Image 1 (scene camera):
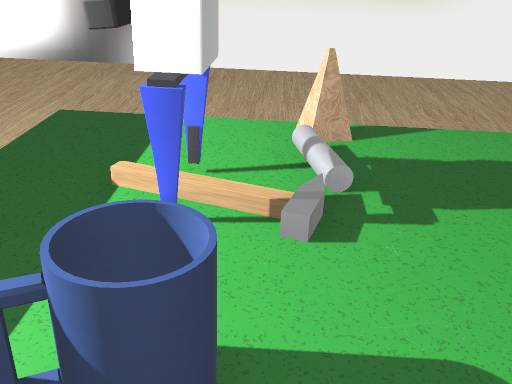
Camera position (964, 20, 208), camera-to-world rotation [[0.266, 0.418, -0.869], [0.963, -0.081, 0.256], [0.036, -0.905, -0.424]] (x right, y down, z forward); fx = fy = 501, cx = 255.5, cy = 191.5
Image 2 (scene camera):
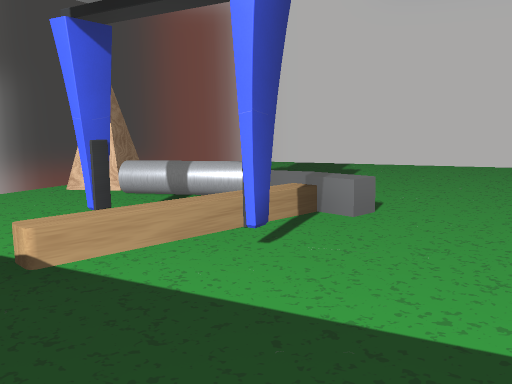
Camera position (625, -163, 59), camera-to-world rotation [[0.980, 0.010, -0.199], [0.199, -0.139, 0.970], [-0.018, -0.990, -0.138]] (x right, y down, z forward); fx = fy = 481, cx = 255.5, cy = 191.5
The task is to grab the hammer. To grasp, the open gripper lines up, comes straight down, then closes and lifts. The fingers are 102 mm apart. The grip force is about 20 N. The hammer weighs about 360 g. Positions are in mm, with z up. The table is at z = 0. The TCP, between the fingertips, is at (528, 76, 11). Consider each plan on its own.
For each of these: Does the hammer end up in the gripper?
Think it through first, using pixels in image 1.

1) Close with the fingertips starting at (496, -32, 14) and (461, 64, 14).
Open fingertips: (65, 175) and (163, 156)
Their height above the table: 14 mm
Way in: clear.
The fingers overlap it by 4 mm from their tips.
They meet a corner or a slope.
That's too steep for friction to hold.
Answer: No

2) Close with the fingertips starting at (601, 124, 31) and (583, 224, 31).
Open fingertips: (252, 192) and (353, 175)
Their height above the table: 31 mm
Way in: clear.
Between the pads: nothing. They close 7 mm short of it.
Answer: No
